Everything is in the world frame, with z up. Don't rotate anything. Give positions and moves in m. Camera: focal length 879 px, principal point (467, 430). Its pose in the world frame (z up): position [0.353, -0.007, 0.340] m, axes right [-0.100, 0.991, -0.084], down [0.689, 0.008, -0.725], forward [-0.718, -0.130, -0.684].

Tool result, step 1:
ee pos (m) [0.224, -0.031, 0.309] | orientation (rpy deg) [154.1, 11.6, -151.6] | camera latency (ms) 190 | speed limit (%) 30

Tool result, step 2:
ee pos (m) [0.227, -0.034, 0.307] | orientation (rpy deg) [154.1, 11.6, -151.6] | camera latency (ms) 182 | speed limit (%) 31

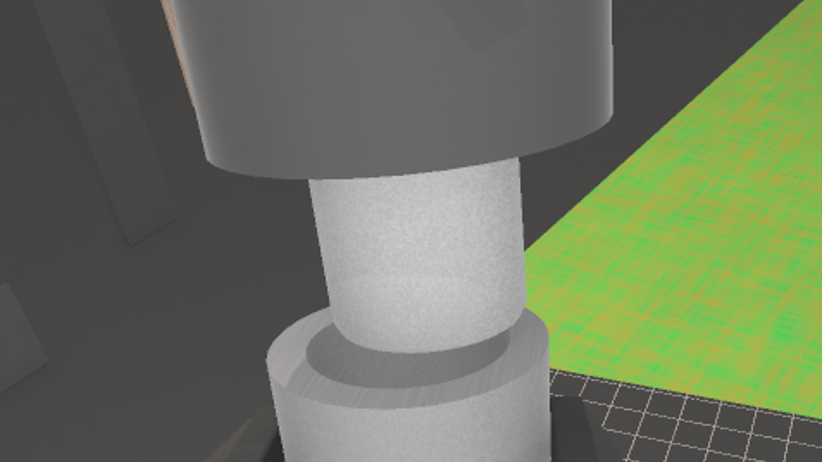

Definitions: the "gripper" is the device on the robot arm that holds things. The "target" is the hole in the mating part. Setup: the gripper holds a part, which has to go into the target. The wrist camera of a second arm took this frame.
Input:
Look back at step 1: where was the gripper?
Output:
[0.224, -0.031, 0.309]
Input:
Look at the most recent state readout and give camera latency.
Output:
182 ms
